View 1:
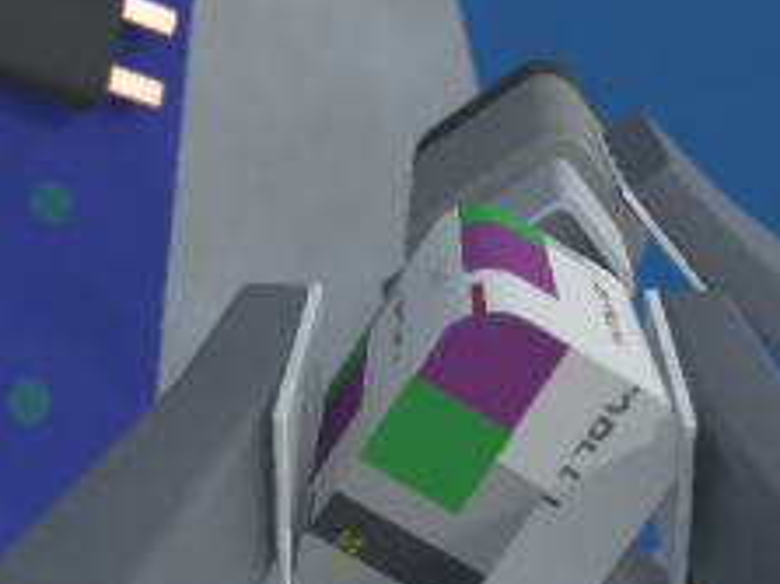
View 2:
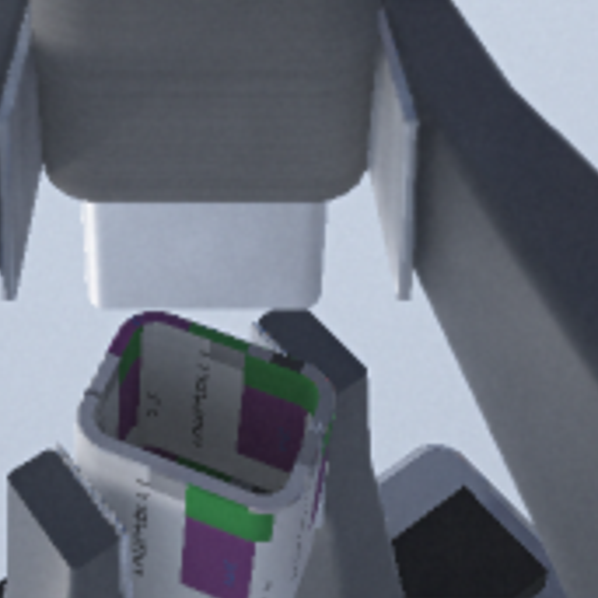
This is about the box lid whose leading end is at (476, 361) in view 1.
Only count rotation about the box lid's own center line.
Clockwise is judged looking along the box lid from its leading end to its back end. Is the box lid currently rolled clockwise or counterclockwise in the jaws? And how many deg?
counterclockwise, 32 degrees

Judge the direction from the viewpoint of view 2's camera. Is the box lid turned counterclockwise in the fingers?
yes

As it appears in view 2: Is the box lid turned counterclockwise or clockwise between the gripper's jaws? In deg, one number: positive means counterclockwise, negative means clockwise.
32

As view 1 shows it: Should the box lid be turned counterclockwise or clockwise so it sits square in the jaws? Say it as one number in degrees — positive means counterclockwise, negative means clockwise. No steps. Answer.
32

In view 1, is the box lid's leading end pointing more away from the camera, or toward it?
away
